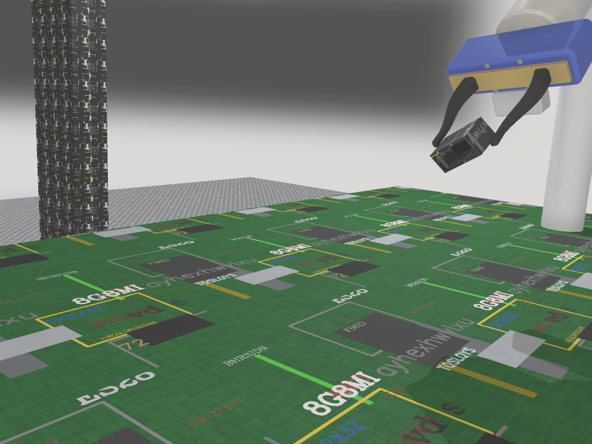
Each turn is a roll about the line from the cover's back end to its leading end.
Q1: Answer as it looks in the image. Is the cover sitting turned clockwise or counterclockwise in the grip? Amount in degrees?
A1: counterclockwise, 26°
